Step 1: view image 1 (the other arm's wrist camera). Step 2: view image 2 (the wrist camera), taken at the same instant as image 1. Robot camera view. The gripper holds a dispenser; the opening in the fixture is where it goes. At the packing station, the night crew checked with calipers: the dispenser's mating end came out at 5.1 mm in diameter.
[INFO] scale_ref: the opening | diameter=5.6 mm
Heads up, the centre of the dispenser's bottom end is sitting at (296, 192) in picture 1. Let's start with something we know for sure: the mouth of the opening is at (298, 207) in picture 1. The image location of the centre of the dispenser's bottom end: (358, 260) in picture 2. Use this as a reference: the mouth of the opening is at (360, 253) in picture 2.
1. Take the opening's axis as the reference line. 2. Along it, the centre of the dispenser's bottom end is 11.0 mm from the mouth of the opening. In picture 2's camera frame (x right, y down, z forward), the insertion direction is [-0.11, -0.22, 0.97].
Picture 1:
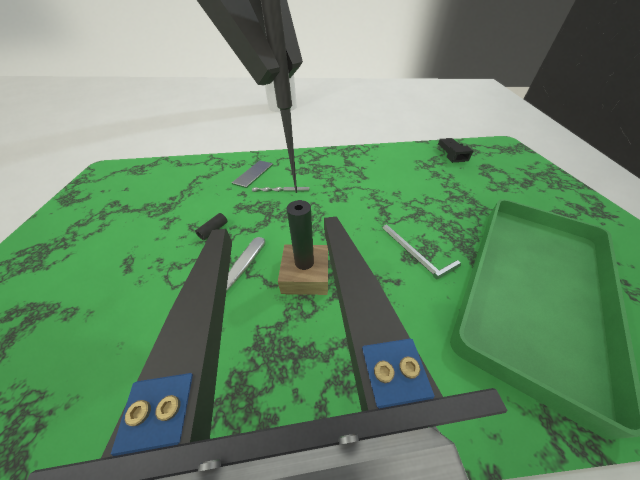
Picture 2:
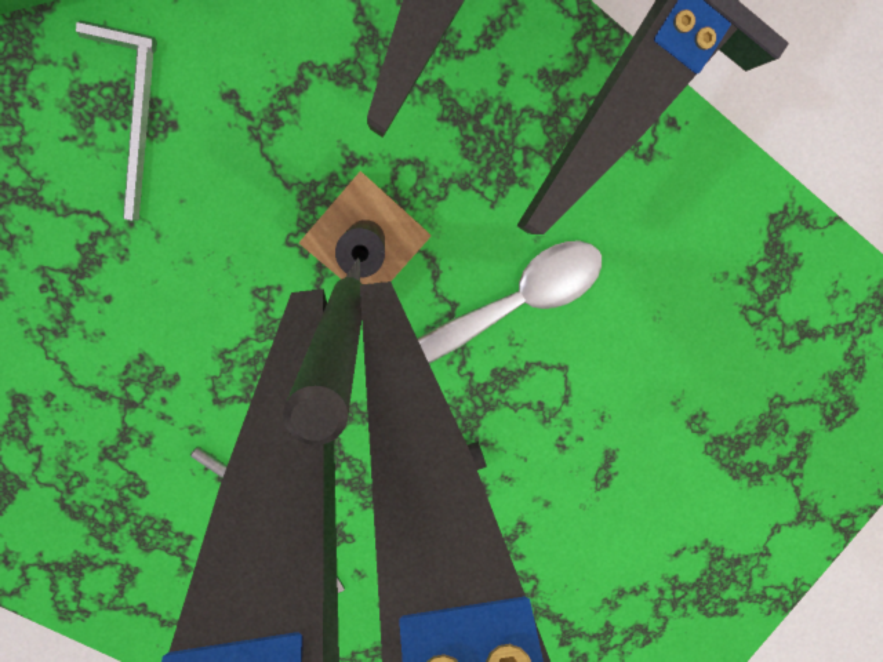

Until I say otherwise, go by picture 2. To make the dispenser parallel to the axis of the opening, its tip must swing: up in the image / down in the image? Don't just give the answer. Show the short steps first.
Tip at (358, 260)
50 mm back along its center line: (348, 293)
If it were straight, that would be at (348, 285)
The difference has a component of 8.2 px down in the image
At about 4.42 px/mm, that's 8.2 / 4.42 = 1.9 mm
Its rear end leans asin(1.9 / 50) = 2° that way, so its tip points up in the image
So: Down
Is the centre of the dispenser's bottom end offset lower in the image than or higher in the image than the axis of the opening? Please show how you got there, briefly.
Tip at (358, 260), opening at (360, 253)
Gap along the axis ≈ 11.0 mm
Pushed straight in, it lands at (359, 256)
Its miss has a component of 3.2 px down in the image
Scale that way ≈ 3.11 px/mm
Offset = 3.2 / 3.11 = 1.0 mm
So: Lower
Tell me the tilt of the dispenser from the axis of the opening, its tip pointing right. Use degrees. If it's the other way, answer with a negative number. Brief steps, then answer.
Tip at (358, 260)
50 mm back along its center line: (348, 293)
If it were straight, that would be at (348, 285)
The difference has a component of 0.4 px right
At about 4.52 px/mm, that's 0.4 / 4.52 = 0.1 mm
Its rear end leans asin(0.1 / 50) = 0° that way
So: 0
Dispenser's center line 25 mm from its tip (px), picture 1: (291, 154)
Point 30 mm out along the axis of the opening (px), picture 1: (294, 165)
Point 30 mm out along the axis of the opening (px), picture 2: (355, 264)
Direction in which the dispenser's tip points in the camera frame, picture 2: [-0.11, -0.26, 0.96]
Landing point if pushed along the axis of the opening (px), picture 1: (297, 206)
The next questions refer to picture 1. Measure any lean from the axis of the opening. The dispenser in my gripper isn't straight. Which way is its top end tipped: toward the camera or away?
Away from the camera.
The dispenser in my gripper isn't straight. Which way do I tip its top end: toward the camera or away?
Toward the camera.
